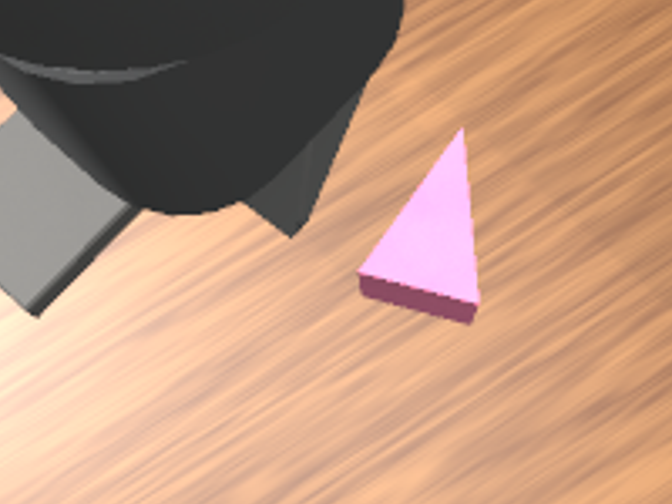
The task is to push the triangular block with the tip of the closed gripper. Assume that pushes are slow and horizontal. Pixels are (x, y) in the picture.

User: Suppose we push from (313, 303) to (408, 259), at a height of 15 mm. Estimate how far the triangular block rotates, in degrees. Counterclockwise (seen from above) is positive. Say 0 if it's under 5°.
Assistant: 0
